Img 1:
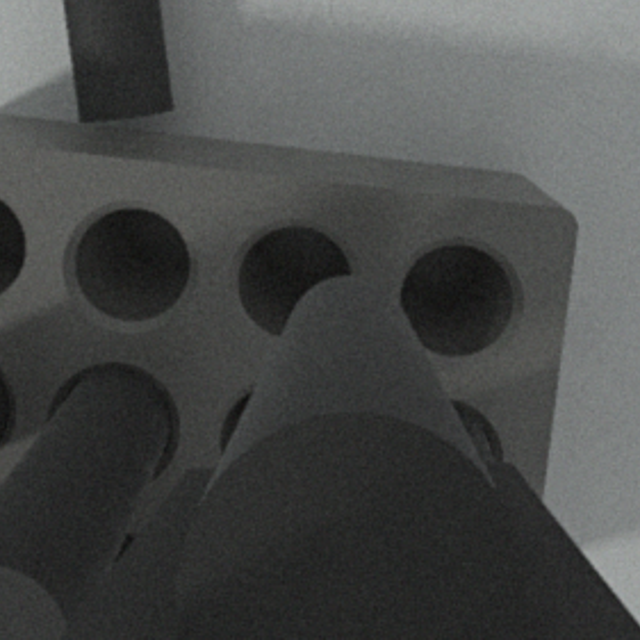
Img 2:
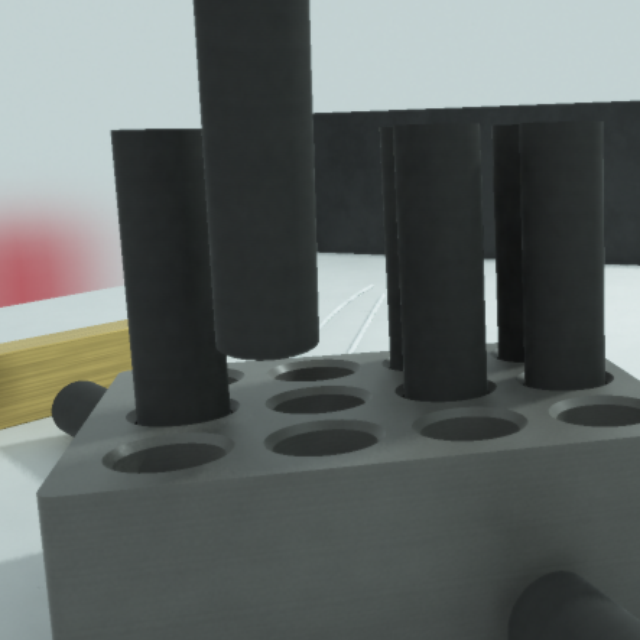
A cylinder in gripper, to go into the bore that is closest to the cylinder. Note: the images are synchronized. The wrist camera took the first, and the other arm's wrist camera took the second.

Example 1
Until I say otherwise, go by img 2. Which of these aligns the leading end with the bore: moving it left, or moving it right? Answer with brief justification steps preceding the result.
Leading end at (268, 341), bore at (325, 436)
Gap along the axis ≈ 23.1 mm
Pushed straight in, it lands at (274, 438)
Its miss has a component of 50.7 px left
Scale that way ≈ 4.41 px/mm
Offset = 50.7 / 4.41 = 11.5 mm
Answer: right
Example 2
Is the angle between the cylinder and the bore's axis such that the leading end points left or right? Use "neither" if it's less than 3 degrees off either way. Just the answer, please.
neither
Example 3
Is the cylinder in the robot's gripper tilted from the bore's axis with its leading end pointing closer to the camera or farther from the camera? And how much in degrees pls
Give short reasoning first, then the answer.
If it were straight, the cylinder would be seen about 79° from end-on
It's seen about 69° from end-on
Its back end leans 79 - 69 = 10° closer to the camera, so its leading end points farther from the camera
Answer: farther, 10 degrees
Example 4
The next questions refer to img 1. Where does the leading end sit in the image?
(348, 338)
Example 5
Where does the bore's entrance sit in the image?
(294, 285)
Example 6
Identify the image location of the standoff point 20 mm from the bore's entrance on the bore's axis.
(289, 313)
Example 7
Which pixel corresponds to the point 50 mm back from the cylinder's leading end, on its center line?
(349, 392)
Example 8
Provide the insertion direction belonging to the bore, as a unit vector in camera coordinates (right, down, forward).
[-0.02, -0.05, 1.00]
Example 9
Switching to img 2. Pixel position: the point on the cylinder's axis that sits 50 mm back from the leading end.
(257, 122)
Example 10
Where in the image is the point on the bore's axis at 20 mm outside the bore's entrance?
(320, 353)
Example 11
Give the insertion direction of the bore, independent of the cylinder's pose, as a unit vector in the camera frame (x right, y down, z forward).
[0.02, 0.99, 0.16]
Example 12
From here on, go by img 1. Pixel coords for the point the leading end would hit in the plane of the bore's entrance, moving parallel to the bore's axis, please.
(347, 303)
